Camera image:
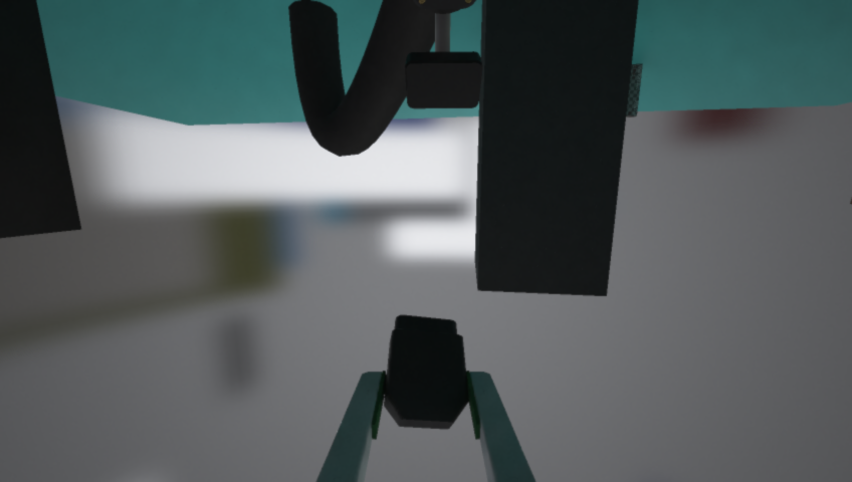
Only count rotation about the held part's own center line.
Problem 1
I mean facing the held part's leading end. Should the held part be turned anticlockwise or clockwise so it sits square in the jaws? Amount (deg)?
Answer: 11 degrees clockwise
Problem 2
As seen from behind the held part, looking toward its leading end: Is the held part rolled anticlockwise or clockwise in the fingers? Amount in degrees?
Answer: 11 degrees clockwise
